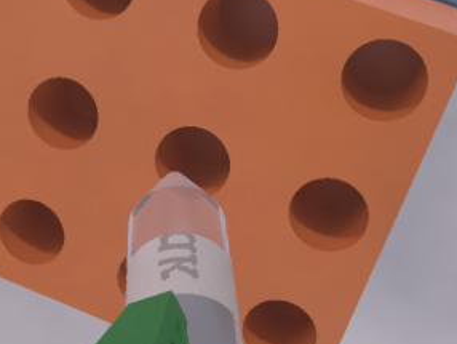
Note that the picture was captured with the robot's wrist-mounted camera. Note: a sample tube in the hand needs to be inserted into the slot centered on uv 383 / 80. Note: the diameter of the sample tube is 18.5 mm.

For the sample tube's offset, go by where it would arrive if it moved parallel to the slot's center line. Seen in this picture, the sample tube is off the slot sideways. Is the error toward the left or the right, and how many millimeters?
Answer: Toward the left, 33.5 mm
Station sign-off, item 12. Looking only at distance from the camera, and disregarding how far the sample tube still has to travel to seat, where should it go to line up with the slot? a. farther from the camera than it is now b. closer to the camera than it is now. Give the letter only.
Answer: b
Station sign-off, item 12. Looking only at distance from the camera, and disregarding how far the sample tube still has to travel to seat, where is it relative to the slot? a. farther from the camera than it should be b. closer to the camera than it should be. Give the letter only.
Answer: a
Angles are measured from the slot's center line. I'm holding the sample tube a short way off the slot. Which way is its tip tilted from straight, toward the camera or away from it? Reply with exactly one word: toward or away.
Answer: toward
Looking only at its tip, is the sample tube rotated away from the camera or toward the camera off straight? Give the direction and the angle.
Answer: Toward the camera, 6°
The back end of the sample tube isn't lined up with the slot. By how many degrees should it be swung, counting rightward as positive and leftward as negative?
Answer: -18°
